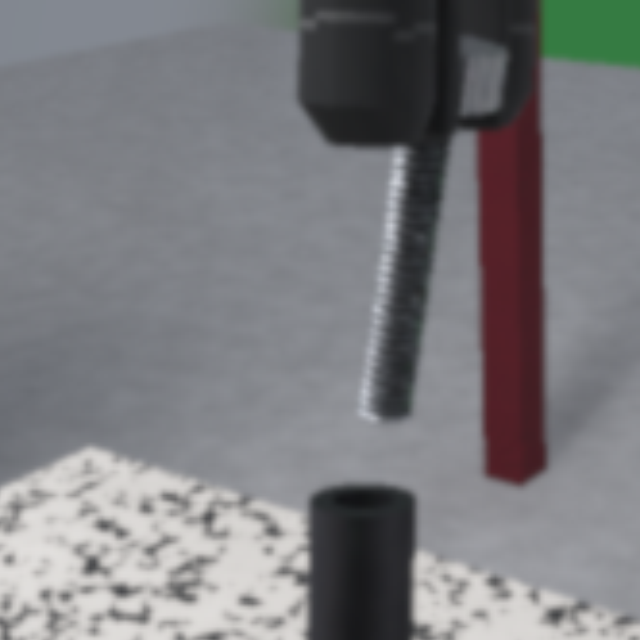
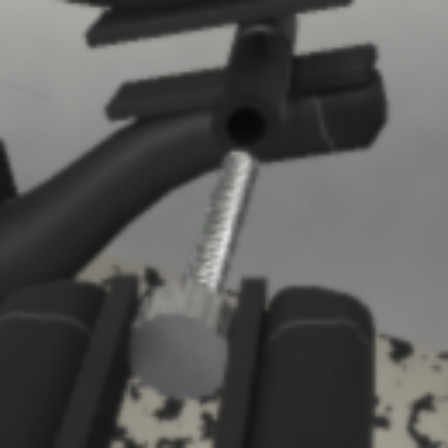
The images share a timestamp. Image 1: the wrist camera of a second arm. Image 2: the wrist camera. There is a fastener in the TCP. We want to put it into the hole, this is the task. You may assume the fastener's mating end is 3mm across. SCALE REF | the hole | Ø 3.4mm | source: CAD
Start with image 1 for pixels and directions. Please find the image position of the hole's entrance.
(363, 499)

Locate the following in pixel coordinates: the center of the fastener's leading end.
(384, 413)

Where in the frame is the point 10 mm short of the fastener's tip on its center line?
(410, 239)

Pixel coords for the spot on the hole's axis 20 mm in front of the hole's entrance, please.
(374, 136)

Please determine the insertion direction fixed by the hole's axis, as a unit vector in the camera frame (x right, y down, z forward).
[-0.04, 1.00, 0.08]

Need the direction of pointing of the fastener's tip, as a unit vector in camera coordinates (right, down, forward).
[-0.16, 0.97, 0.21]

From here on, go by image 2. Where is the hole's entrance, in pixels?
(246, 126)

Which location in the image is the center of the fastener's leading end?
(241, 166)

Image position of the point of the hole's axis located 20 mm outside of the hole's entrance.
(218, 256)

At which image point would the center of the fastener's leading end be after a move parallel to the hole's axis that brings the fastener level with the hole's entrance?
(246, 138)

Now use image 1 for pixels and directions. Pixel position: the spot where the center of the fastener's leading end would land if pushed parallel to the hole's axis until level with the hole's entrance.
(382, 501)

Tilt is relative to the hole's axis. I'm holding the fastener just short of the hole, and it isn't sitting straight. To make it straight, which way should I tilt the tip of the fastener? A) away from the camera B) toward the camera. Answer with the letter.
B

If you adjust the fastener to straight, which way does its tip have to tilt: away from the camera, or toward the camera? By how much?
Toward the camera, 8 degrees

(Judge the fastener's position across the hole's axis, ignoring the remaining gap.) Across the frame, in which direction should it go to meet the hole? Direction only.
left

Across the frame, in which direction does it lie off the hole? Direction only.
right

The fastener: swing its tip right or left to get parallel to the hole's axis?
Right

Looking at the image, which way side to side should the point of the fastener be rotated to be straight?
Right

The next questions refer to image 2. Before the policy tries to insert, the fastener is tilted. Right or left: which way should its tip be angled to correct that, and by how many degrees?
Left, 4 degrees

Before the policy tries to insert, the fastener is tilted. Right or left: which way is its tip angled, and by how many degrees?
Right, 4 degrees
